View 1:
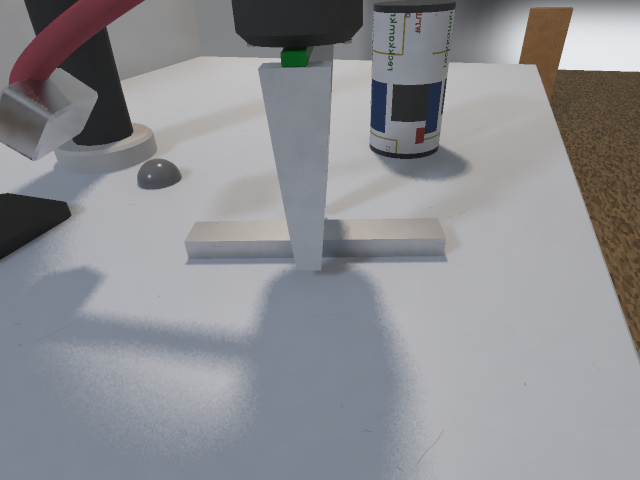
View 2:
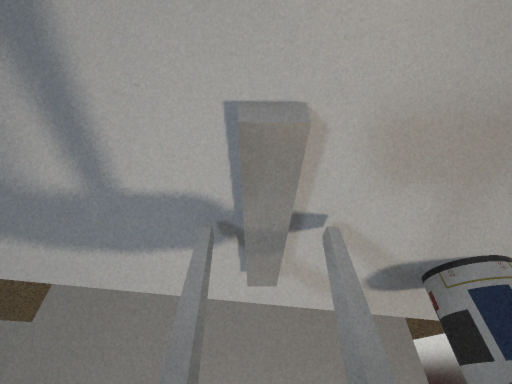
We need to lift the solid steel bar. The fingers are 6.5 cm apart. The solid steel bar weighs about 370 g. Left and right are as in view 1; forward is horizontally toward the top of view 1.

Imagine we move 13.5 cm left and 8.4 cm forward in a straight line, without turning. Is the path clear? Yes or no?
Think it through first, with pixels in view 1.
Path of the gripper's tip: (313, 234) to (146, 184)
Height above the table: 0.8 cm to 0.8 cm
After 3.7 cm, a finger hits the solid steel bar at (245, 240).
Answer: No
